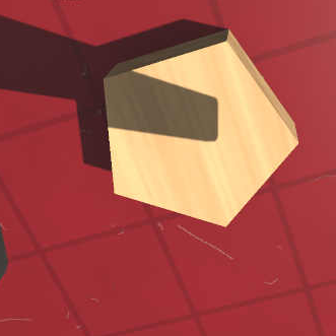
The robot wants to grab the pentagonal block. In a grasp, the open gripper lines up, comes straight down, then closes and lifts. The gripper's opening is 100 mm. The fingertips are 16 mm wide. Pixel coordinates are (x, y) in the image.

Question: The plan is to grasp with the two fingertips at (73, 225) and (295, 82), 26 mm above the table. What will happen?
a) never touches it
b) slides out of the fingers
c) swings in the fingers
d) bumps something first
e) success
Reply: a
